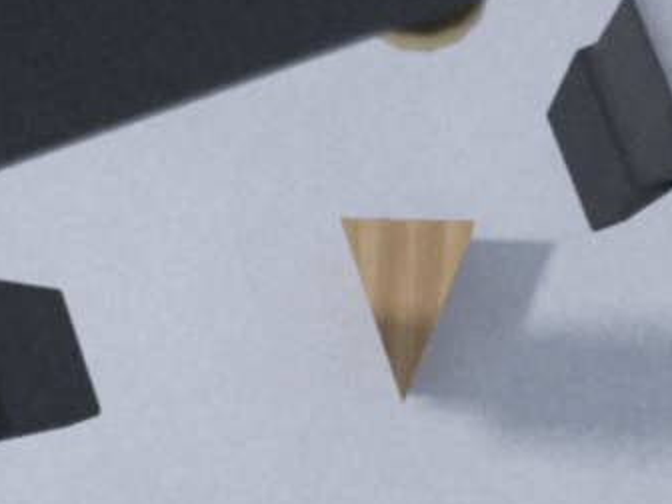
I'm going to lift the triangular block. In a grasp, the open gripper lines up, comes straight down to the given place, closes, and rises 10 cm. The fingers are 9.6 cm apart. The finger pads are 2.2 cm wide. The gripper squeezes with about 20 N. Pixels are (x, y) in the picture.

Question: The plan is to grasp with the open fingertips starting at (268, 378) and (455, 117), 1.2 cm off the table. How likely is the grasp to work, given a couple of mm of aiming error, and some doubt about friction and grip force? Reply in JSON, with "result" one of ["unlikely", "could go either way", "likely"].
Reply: {"result": "could go either way"}
